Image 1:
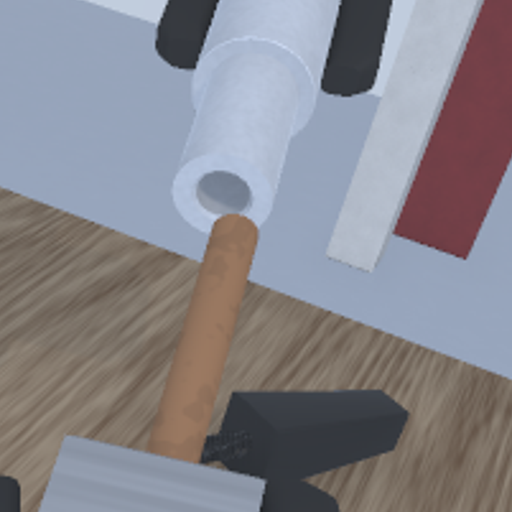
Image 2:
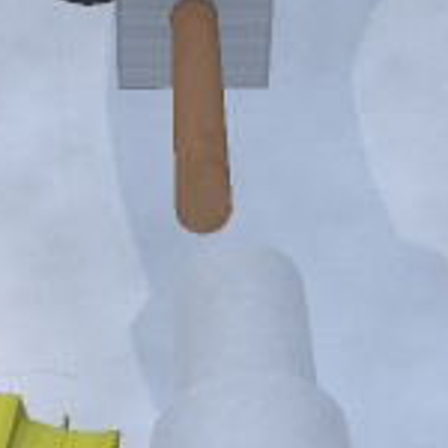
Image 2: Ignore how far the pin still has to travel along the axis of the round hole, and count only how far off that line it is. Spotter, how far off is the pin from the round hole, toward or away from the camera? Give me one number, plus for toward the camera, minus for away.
+2.5 mm
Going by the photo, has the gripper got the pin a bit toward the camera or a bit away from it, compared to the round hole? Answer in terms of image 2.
A bit toward the camera, 2.5 mm.
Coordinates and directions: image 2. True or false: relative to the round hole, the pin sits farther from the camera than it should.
False
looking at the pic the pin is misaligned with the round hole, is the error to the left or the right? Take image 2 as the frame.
to the left
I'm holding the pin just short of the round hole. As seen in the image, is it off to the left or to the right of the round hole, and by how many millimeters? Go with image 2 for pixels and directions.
To the left, 2.0 mm
